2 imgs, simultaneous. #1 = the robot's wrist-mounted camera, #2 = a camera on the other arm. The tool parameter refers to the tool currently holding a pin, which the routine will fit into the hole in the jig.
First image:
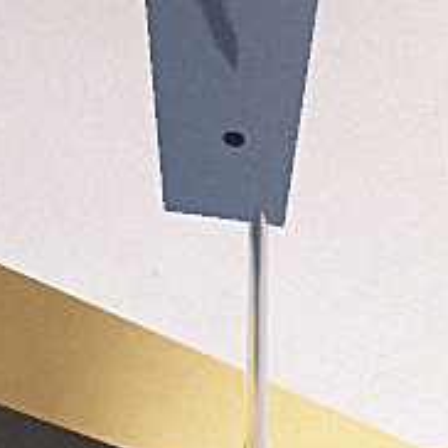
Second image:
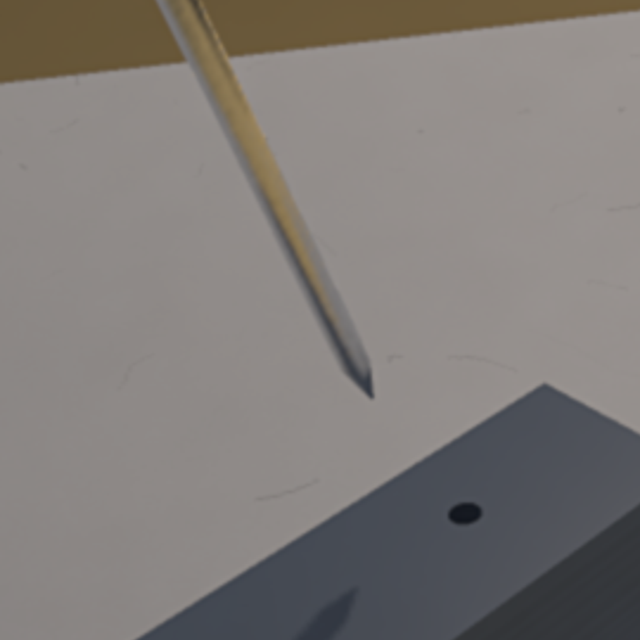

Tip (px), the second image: [372, 398]
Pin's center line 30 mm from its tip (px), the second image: [205, 54]
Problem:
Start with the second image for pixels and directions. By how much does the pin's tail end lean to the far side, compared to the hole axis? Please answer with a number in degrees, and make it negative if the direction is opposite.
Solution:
-4
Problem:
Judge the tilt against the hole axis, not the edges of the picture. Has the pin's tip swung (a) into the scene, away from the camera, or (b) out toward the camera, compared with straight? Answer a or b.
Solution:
a
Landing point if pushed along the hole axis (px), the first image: [269, 119]
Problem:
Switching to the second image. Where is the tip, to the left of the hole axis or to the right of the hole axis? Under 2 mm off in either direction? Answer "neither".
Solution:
Left
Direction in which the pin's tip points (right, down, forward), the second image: [0.21, 0.72, 0.66]
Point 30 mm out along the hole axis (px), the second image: [423, 176]
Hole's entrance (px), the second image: [465, 513]
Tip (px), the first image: [258, 207]
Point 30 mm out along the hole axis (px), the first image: [205, 364]
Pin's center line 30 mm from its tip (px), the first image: [255, 425]
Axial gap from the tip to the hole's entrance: 12 mm
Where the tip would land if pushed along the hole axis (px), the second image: [391, 517]
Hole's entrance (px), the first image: [233, 139]
